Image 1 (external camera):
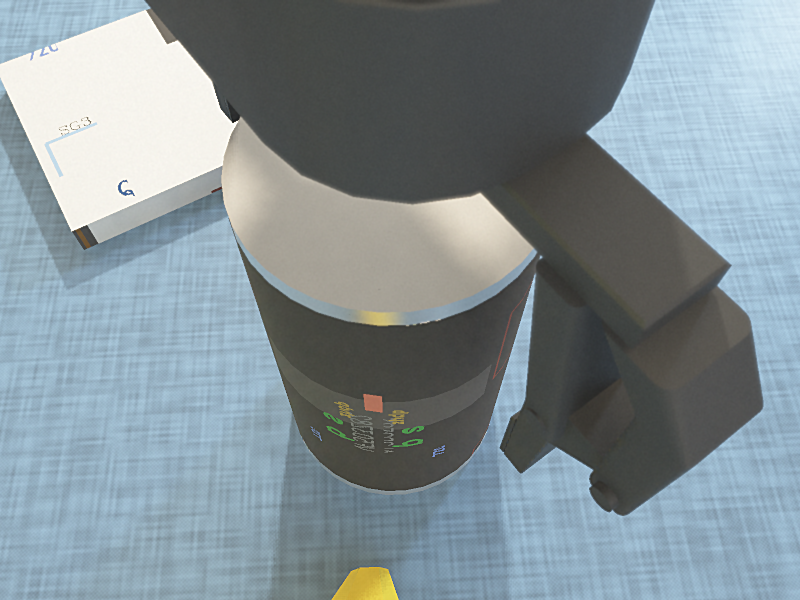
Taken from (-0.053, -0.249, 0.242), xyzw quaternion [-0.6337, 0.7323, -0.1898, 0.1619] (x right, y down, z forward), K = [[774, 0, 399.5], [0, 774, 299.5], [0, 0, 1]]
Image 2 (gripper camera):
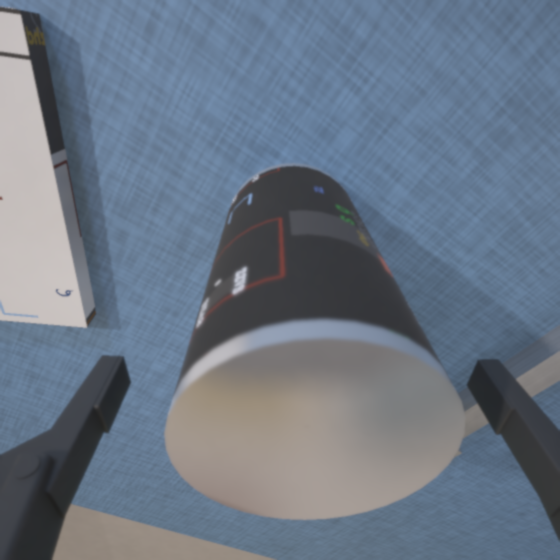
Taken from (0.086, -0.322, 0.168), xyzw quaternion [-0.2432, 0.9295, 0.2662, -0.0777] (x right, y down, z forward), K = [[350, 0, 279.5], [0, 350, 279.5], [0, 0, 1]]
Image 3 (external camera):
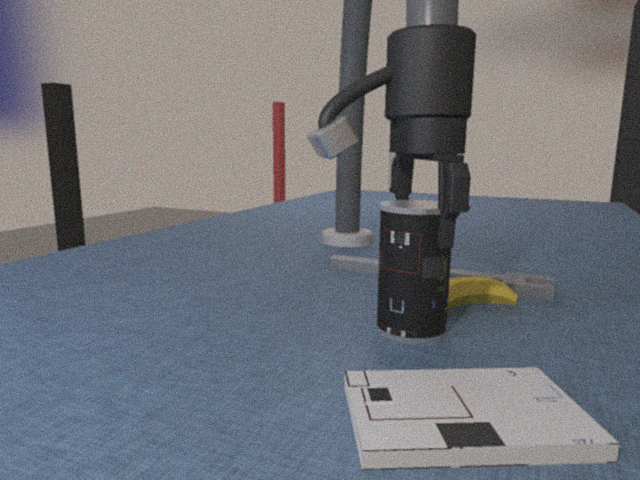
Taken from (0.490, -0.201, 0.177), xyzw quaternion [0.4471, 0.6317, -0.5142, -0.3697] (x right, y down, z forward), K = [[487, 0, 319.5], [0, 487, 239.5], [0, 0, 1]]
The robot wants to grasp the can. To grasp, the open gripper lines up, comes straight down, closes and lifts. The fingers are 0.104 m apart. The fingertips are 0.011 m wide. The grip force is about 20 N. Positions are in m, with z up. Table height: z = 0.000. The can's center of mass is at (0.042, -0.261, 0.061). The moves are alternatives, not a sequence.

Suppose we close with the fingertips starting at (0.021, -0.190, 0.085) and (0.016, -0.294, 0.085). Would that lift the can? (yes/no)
no

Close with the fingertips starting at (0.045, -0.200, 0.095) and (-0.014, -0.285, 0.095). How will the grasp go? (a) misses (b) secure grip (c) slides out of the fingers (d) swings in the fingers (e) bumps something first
c

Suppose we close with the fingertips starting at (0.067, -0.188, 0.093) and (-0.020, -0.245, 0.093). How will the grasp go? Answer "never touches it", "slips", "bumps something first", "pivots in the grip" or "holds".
never touches it

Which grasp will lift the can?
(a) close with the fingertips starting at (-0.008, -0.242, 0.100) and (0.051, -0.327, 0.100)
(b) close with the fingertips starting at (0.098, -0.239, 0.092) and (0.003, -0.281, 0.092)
(b)

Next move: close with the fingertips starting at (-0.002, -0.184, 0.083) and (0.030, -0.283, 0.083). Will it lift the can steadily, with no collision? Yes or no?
No

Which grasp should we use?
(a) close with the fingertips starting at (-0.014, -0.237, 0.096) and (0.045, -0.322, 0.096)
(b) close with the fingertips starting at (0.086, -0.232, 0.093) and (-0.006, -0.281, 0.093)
(b)
